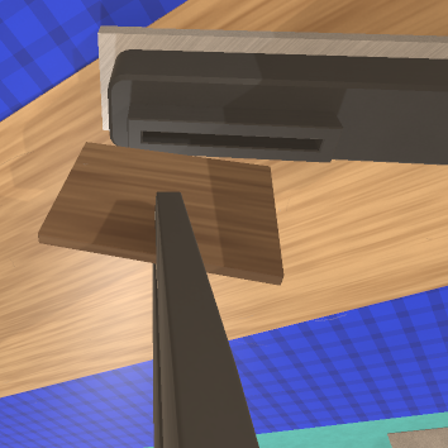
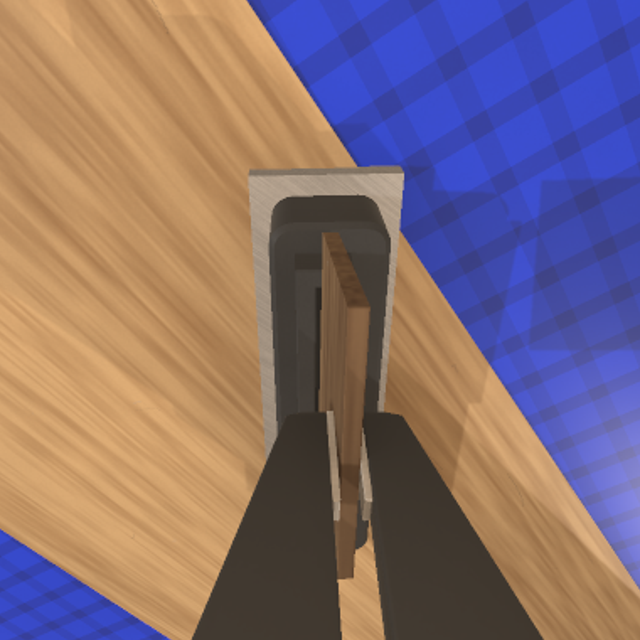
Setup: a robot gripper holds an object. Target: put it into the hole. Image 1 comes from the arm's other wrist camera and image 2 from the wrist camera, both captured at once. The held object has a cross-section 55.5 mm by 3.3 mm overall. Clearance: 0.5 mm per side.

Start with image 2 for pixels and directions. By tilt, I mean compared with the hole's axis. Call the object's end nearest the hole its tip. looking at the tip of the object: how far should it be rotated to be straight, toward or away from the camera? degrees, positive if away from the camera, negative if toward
-6°
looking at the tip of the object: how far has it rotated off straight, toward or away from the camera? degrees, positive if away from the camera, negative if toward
+6°
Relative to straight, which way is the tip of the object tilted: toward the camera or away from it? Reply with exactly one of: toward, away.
away
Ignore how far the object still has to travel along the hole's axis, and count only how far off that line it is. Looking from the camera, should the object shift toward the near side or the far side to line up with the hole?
Far side
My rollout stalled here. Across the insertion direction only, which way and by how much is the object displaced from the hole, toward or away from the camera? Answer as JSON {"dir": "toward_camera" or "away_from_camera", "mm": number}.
{"dir": "toward_camera", "mm": 17.6}
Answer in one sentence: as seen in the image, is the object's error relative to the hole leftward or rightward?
Its error is rightward.
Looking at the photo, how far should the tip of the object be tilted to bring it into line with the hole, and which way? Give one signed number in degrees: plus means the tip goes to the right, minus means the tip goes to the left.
3°
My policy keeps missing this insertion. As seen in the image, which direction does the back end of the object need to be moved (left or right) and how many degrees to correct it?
Left, 3 degrees
